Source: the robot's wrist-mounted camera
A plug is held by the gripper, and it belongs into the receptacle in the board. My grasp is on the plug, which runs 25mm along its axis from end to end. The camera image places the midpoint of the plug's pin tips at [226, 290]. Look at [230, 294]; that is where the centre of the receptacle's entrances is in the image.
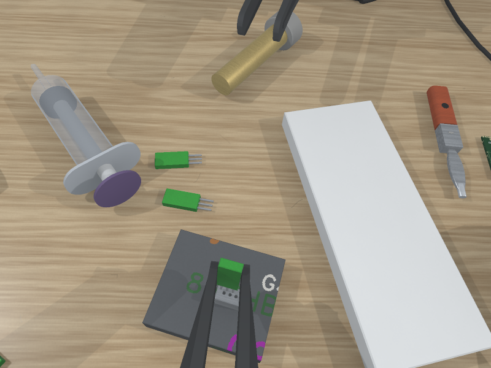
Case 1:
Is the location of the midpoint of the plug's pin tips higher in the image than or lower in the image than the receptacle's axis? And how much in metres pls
0.0015 m higher
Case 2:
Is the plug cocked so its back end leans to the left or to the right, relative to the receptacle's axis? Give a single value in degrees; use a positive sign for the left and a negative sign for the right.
-3
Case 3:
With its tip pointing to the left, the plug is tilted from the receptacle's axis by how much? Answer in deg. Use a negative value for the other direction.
3
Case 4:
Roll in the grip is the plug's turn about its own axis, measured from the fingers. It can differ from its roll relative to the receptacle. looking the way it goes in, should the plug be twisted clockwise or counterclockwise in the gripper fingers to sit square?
counterclockwise
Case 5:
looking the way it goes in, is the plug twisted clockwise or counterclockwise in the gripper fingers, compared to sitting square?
clockwise
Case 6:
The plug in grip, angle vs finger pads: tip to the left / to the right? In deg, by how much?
1° left
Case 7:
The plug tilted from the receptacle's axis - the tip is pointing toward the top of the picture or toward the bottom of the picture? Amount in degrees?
5° down
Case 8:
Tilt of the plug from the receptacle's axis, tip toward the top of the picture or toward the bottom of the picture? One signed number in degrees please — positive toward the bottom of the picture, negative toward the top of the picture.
5
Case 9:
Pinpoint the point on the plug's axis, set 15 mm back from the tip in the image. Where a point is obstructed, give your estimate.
[229, 276]
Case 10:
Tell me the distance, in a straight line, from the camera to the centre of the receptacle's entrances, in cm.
16.0 cm
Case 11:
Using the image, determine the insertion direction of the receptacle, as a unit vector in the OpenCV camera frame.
[-0.04, 0.51, 0.86]
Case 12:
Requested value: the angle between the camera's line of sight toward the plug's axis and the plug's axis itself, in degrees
20
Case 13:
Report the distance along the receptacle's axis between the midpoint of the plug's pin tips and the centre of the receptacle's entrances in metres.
Unclear from nearly end-on: probably 0.0000 to 0.0130 m. A side view would settle it.
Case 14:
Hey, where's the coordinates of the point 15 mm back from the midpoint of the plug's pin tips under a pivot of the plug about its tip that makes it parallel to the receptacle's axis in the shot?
[227, 279]
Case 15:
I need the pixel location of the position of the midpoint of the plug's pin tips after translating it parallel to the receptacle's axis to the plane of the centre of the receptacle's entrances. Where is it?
[226, 291]
